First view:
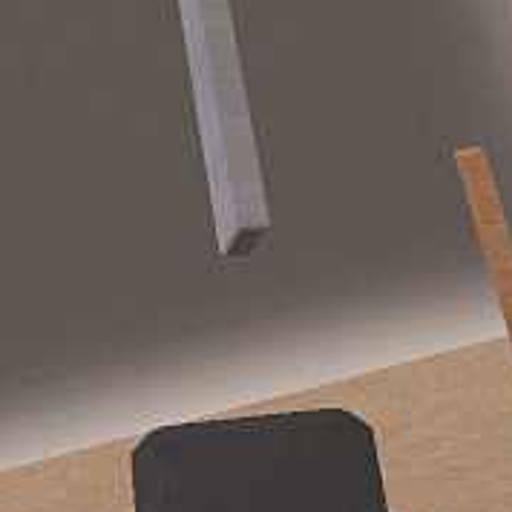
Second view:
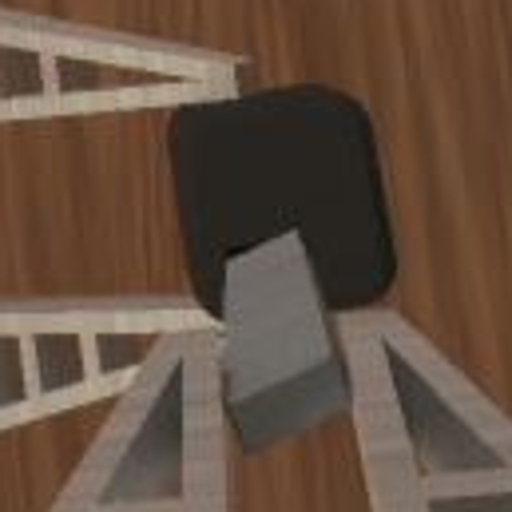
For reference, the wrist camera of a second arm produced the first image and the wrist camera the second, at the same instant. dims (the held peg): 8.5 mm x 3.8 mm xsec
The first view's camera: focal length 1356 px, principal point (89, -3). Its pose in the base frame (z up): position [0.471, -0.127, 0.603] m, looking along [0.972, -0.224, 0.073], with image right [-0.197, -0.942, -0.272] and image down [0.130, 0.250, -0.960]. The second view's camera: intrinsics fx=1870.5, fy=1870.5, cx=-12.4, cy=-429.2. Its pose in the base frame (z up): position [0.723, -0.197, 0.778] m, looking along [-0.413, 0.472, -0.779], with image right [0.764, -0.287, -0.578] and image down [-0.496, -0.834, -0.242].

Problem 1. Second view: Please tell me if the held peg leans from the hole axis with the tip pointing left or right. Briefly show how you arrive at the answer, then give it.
Tip at (269, 262)
50 mm back along its center line: (279, 338)
If it were straight, that would be at (330, 353)
The difference has a component of 49.7 px left
At about 12.06 px/mm, that's 49.7 / 12.06 = 4.1 mm
Its rear end leans asin(4.1 / 50) = 5° that way, so its tip points right
=> right
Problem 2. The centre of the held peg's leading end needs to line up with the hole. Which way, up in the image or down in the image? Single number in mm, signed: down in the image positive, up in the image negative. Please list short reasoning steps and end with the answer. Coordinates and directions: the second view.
Tip at (269, 262), hole at (271, 265)
Gap along the axis ≈ 22.0 mm
Pushed straight in, it lands at (250, 234)
Its miss has a component of 30.8 px up in the image
Scale that way ≈ 8.74 px/mm
Offset = 30.8 / 8.74 = 3.5 mm
=> +3.5
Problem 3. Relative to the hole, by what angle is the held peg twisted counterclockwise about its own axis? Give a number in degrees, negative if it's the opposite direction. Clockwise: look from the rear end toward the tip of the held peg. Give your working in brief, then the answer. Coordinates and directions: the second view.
Across its tip, its midline runs from (233, 278) to (304, 245)
Matched to the hole, that would run from (230, 267) to (307, 257)
So it's rolled about 16° counterclockwise
=> +16
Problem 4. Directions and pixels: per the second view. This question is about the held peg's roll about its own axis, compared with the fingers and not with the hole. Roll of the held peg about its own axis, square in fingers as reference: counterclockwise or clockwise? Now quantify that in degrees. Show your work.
Across its tip, its midline runs from (233, 278) to (304, 245)
Square in the fingers, that would run from (230, 266) to (307, 258)
So it's rolled about 18° counterclockwise
=> counterclockwise, 18°
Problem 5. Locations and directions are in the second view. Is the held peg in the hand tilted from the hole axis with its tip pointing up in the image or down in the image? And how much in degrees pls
down, 1°
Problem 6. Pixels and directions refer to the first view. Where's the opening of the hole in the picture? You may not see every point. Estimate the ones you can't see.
(307, 433)
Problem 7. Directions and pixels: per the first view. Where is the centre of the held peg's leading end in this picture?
(245, 243)
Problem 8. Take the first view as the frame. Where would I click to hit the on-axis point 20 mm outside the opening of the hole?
(280, 261)
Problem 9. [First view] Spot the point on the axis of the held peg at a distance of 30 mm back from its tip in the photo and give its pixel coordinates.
(206, 21)
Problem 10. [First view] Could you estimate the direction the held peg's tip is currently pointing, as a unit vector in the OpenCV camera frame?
[0.11, 0.85, -0.52]
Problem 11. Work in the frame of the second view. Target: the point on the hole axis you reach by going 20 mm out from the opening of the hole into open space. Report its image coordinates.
(290, 293)
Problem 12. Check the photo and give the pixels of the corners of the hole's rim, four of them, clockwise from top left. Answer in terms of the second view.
(228, 249), (307, 237), (314, 281), (235, 292)
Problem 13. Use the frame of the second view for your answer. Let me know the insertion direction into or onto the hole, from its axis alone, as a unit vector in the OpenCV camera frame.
[0.04, 0.21, 0.98]
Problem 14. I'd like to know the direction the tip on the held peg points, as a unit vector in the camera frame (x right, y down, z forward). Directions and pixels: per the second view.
[0.13, 0.23, 0.97]
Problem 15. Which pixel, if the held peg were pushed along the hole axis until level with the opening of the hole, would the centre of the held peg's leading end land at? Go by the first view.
(271, 431)
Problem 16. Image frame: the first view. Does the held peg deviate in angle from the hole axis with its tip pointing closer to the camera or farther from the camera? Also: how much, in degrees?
farther, 5°
